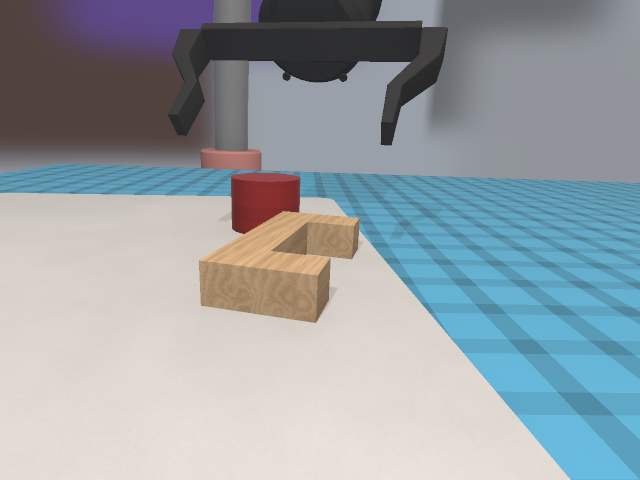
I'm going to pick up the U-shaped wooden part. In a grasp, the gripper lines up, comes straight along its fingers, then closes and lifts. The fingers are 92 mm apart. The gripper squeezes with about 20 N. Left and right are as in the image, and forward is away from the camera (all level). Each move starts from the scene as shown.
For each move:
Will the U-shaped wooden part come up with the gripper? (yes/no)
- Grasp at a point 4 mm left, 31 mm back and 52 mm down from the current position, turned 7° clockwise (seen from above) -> yes
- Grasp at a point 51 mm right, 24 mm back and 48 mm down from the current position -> no
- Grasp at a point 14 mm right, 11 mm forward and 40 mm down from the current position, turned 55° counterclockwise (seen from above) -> no
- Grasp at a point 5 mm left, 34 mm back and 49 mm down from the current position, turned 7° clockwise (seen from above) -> yes
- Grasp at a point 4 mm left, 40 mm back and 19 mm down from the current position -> no
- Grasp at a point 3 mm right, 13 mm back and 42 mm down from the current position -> yes
